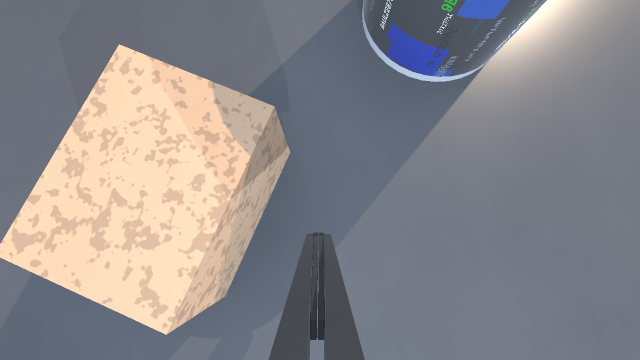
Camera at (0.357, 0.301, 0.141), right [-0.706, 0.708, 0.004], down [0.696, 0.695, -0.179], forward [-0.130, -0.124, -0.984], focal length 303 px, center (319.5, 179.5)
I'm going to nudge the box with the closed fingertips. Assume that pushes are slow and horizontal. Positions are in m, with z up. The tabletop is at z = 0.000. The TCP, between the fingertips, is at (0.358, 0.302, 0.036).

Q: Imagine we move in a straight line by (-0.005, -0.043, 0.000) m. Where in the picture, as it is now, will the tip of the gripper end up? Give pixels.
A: (244, 143)

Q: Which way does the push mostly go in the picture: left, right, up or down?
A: up

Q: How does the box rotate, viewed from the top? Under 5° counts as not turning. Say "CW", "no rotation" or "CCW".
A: CCW

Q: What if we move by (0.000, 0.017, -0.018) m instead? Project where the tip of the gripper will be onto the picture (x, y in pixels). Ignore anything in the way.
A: (349, 271)

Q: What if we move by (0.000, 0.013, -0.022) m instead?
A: (340, 262)

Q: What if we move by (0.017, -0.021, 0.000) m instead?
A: (241, 232)

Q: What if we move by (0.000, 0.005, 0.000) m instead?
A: (329, 252)

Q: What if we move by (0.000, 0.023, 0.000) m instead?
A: (368, 291)

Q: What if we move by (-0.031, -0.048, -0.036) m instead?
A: (294, 122)
